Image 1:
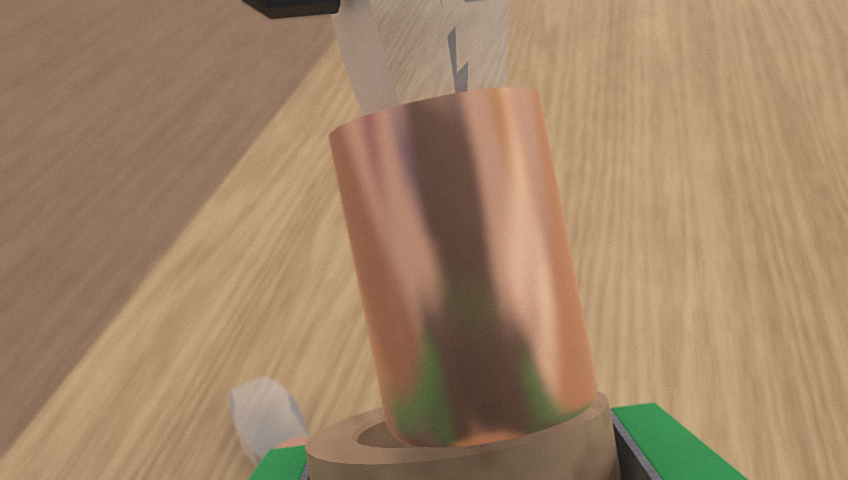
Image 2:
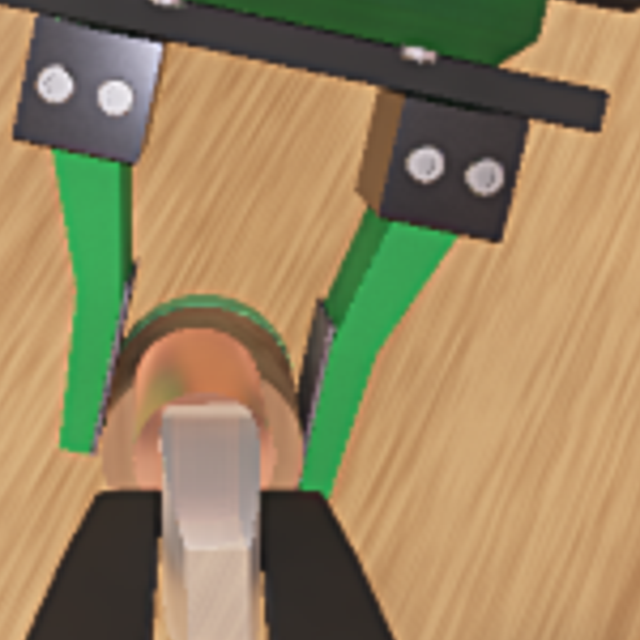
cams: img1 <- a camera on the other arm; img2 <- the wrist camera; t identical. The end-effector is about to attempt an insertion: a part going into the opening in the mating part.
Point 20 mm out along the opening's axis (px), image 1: (421, 202)
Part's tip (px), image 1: (492, 412)
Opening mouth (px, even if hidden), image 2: (202, 455)
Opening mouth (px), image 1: (455, 417)
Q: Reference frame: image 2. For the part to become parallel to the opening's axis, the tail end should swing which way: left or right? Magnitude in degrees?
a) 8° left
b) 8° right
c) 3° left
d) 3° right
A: c
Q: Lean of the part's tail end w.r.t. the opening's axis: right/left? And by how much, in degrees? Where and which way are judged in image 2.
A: Right, 3°
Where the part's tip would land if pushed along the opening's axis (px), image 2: (197, 377)
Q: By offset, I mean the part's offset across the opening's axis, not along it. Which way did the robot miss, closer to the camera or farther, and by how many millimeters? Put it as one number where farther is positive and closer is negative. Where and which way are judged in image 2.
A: -11.4 mm
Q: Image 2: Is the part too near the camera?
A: Yes
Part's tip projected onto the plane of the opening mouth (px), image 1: (497, 441)
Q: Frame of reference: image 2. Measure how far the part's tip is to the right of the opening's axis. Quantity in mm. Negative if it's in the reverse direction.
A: -0.9
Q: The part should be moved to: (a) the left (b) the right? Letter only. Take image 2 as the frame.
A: b
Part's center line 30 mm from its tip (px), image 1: (416, 29)
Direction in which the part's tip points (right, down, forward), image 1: [0.20, 0.98, 0.00]
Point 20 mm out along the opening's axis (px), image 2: (201, 529)
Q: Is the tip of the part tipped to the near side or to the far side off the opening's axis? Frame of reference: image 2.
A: Far side
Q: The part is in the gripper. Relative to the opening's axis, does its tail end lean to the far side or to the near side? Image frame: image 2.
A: Near side
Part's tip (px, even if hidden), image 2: (196, 384)
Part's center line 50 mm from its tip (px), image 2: (216, 577)
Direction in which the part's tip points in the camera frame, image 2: [-0.05, -0.23, 0.97]
